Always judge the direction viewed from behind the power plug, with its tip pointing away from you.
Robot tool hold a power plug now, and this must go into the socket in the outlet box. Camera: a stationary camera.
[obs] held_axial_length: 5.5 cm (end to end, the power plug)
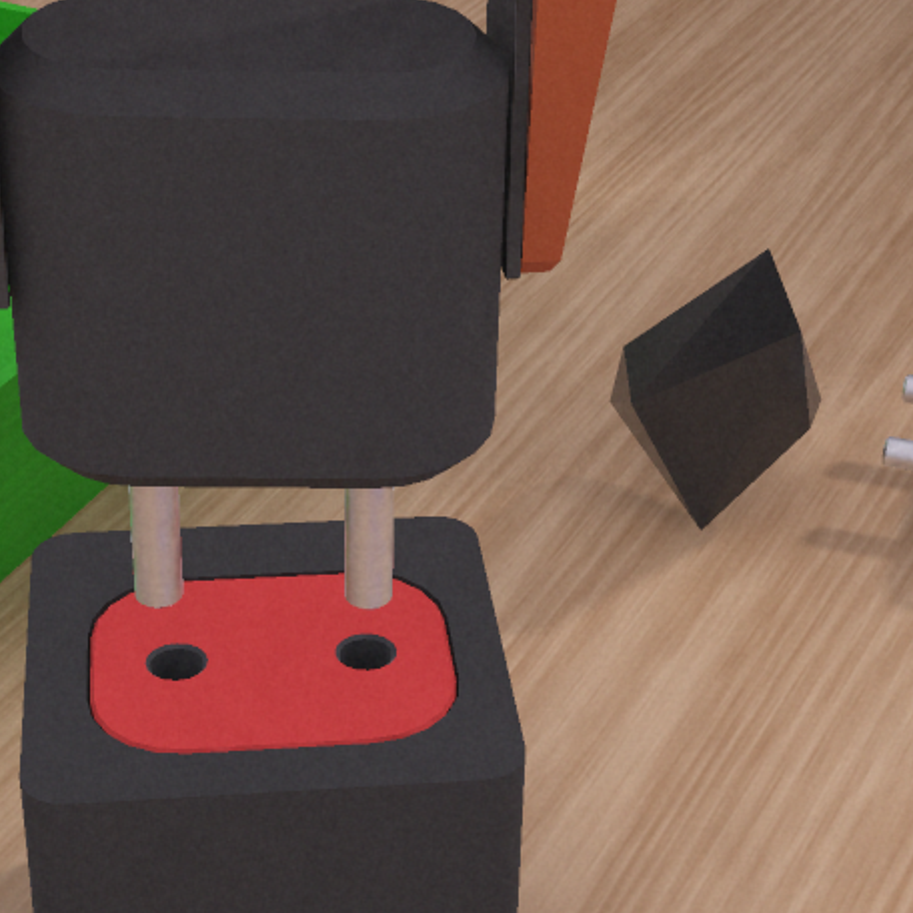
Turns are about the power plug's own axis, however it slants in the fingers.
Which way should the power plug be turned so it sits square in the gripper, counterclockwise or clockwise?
counterclockwise
